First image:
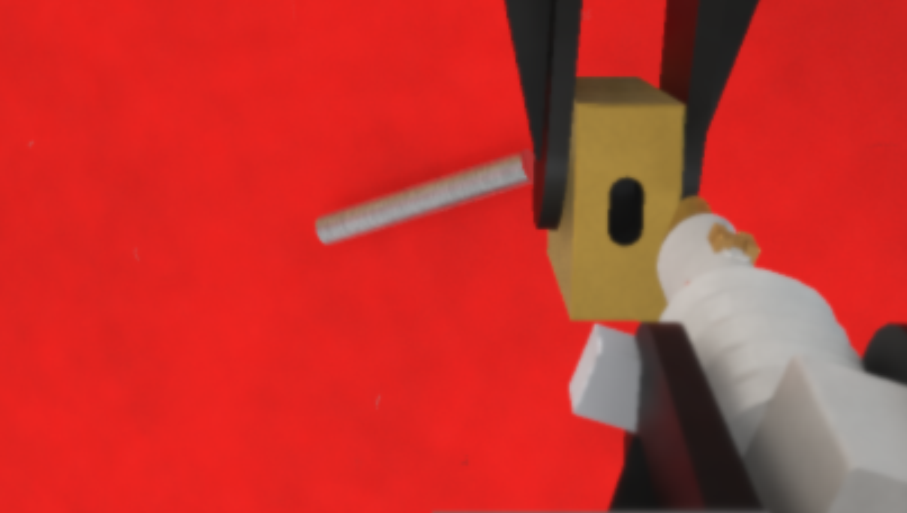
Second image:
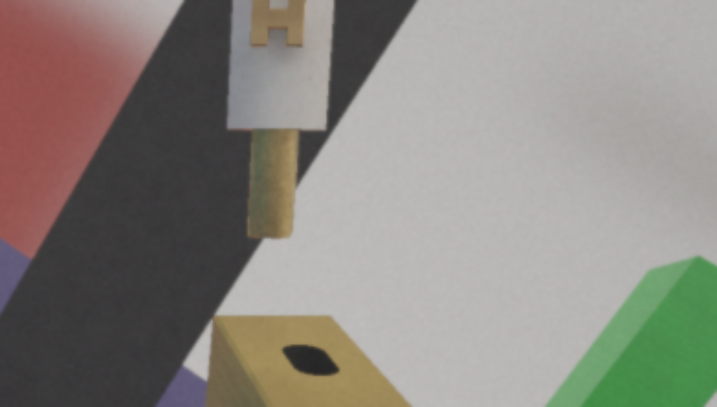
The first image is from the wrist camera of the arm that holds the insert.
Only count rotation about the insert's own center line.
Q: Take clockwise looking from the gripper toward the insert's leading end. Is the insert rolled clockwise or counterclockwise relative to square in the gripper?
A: clockwise

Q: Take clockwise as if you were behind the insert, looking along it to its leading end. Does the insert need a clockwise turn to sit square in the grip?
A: no
